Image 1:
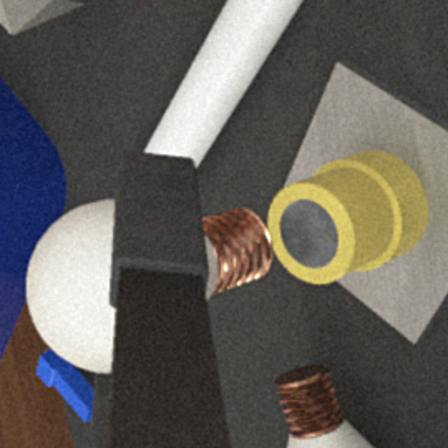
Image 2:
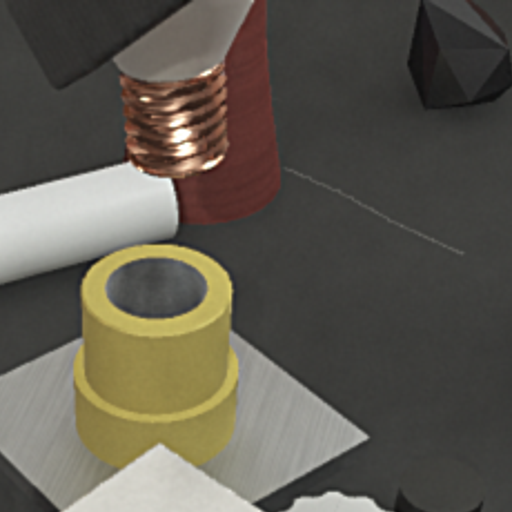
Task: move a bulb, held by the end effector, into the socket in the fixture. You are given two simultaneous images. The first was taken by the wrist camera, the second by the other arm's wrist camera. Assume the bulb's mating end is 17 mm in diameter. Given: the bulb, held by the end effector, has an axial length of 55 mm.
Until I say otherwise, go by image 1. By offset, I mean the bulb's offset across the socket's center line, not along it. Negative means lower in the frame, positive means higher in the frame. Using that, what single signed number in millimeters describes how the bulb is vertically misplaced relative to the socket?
+4 mm
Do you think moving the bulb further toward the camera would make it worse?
Yes
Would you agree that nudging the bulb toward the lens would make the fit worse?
Yes
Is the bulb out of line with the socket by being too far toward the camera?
Yes
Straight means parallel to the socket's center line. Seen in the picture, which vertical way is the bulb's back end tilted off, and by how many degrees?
Up, 3°
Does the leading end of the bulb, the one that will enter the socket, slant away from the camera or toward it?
toward
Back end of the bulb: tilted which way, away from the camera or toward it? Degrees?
Away from the camera, 4°
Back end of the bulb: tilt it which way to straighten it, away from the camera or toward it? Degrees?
Toward the camera, 4°
